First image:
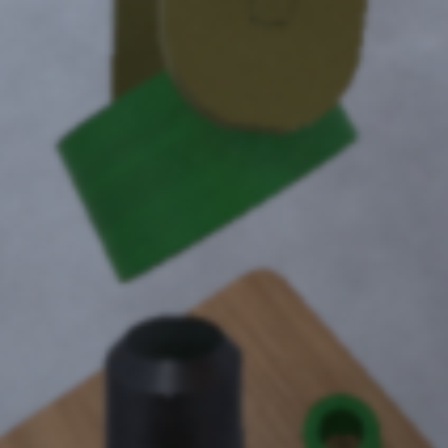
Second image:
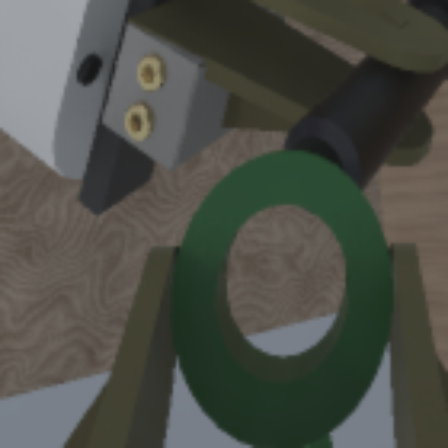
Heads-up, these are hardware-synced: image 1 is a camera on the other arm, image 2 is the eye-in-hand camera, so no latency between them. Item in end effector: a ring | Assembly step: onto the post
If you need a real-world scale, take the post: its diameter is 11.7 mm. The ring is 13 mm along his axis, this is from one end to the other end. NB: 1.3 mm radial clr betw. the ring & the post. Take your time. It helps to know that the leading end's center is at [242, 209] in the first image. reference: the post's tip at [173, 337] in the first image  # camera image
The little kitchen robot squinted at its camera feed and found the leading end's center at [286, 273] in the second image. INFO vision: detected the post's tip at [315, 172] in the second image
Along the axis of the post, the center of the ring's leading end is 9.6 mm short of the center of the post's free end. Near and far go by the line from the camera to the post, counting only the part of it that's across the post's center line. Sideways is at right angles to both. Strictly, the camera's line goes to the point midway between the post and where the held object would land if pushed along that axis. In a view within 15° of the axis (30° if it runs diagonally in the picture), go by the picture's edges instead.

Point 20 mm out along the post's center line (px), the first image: [172, 95]
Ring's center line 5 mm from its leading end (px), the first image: [215, 155]
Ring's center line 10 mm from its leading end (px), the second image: [283, 286]
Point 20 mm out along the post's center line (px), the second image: [239, 260]
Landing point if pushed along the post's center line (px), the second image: [319, 229]
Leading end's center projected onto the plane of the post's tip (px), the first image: [244, 323]
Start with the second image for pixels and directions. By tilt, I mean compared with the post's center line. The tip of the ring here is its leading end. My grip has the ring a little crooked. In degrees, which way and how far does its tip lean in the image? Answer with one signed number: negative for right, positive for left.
2.1°
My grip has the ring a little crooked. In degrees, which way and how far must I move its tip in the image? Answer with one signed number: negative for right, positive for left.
-2.1°
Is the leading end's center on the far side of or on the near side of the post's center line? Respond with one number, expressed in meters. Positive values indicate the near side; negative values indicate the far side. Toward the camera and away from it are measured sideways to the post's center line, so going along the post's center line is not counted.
-0.0044
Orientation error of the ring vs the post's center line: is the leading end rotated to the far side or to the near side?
Far side
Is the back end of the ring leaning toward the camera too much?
Yes
